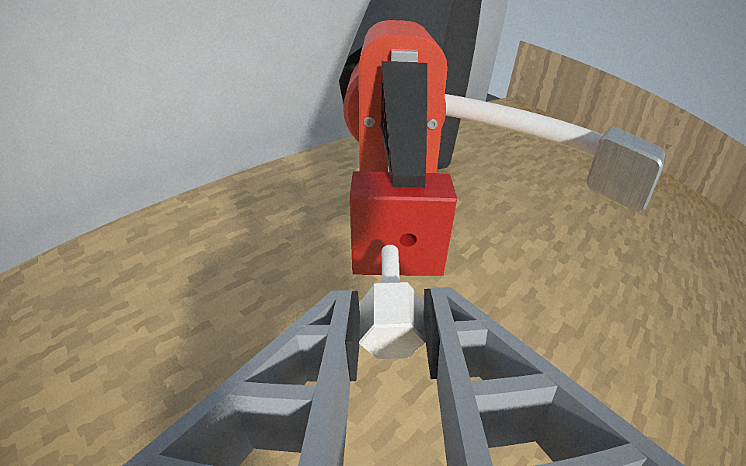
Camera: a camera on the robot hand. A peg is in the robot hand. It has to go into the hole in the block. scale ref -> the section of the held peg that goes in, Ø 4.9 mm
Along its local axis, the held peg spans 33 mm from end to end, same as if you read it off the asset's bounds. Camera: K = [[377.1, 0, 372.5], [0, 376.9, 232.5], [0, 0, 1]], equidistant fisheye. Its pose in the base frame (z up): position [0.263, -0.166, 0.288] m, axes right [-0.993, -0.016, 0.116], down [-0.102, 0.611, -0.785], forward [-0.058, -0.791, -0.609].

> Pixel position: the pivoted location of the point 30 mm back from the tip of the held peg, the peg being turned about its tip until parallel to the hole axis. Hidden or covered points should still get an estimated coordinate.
(391, 333)

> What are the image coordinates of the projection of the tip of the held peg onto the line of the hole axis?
(410, 266)

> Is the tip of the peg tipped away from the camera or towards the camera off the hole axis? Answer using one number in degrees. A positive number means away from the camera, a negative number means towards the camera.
0

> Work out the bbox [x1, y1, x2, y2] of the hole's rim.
[399, 233, 416, 246]

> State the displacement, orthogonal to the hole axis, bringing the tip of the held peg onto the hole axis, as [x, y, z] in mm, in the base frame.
[-7.2, -0.1, -5.5]

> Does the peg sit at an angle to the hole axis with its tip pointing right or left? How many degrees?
0°

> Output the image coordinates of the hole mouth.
(408, 240)

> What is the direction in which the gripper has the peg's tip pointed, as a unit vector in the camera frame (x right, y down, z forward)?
[0.01, -0.62, 0.78]

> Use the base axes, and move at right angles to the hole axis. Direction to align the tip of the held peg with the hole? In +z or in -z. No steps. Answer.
-z

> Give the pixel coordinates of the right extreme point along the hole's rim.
(416, 239)

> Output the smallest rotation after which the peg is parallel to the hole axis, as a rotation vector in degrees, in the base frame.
[0, 0, 0]

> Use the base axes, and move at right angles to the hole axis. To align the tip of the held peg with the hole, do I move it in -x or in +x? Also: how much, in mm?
-x, 7.2 mm

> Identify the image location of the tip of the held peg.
(389, 251)

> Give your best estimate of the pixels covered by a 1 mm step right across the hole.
3.0

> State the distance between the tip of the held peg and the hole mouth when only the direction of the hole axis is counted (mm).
12.8 mm

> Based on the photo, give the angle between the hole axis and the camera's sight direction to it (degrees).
40°

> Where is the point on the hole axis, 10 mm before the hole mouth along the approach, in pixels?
(409, 260)

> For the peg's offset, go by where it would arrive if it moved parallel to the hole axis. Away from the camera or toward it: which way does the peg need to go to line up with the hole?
away

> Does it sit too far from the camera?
No.

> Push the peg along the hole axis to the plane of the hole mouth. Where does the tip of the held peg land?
(389, 224)
